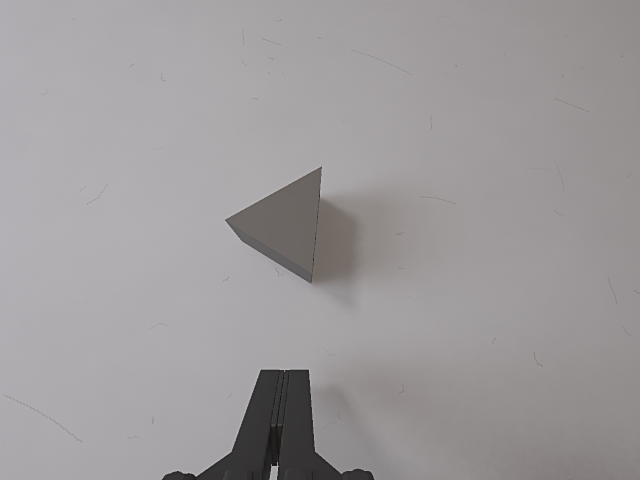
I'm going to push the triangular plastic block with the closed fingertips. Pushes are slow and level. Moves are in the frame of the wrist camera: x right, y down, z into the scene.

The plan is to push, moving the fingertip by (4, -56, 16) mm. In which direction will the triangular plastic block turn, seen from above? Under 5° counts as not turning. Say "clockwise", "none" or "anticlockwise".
anticlockwise

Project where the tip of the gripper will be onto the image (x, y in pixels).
(296, 244)

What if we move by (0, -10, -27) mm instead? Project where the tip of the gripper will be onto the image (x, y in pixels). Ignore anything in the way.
(274, 397)

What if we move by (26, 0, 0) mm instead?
(349, 386)
